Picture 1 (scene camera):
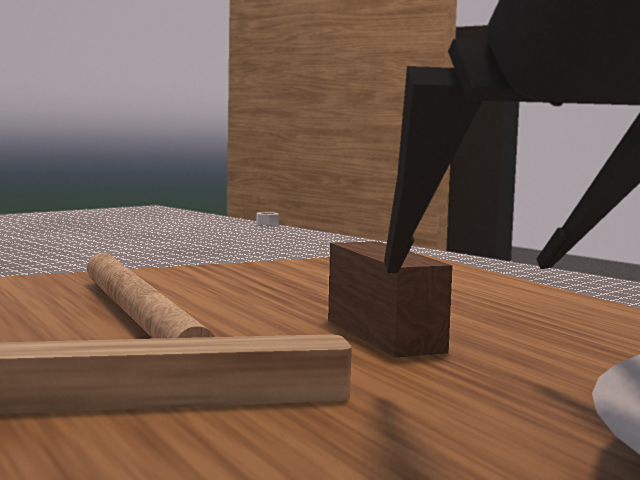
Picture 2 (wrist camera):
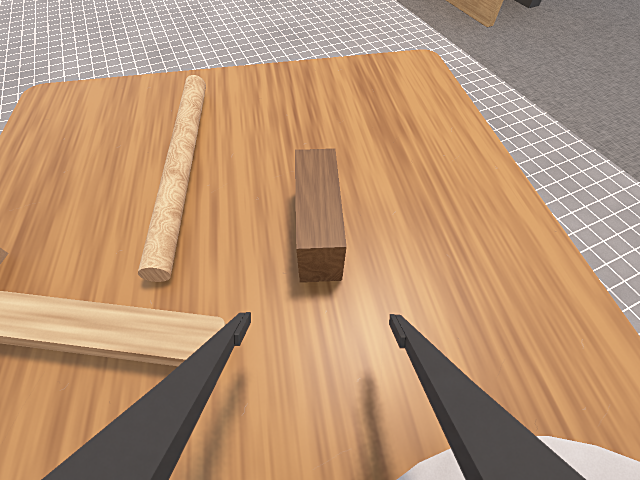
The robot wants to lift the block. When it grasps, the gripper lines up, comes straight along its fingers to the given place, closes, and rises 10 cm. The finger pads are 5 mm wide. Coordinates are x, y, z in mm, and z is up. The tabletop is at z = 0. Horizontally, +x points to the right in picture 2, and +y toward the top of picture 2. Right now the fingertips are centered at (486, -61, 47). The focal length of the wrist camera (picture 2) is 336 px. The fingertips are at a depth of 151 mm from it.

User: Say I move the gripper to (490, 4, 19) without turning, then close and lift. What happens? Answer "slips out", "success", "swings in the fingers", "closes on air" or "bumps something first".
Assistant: success

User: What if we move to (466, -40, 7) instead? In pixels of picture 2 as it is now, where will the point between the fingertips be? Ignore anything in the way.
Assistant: (286, 307)

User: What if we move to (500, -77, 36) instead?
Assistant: (350, 361)
